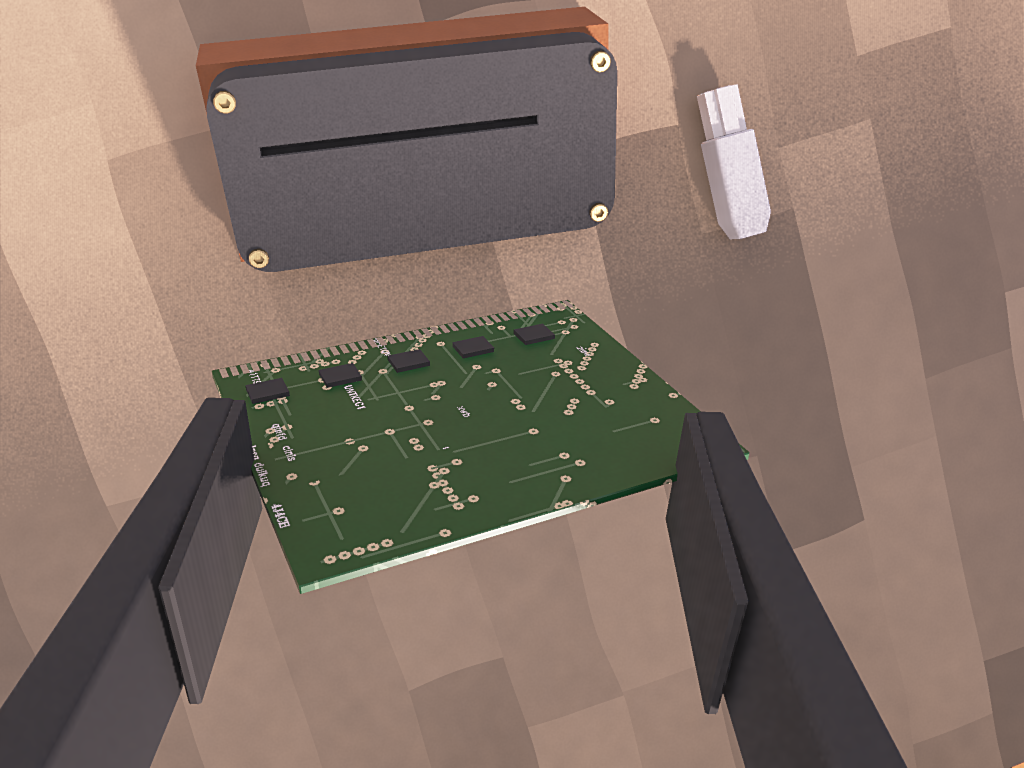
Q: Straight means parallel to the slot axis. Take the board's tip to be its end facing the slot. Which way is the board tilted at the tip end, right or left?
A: Left
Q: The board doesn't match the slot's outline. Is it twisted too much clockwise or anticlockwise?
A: clockwise
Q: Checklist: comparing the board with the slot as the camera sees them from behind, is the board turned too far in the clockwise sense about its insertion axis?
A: Yes
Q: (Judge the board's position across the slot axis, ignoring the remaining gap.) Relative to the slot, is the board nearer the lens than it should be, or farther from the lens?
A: Farther
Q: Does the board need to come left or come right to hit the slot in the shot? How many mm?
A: Right, 14.6 mm
